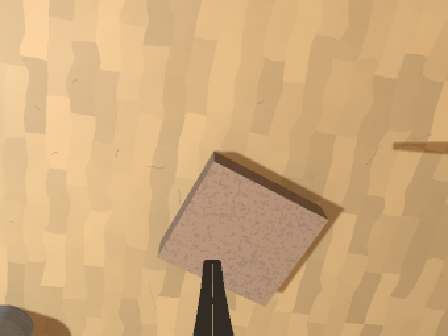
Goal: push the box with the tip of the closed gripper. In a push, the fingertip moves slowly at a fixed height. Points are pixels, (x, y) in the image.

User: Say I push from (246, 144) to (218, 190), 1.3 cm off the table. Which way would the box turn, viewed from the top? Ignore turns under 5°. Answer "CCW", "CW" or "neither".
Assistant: CCW
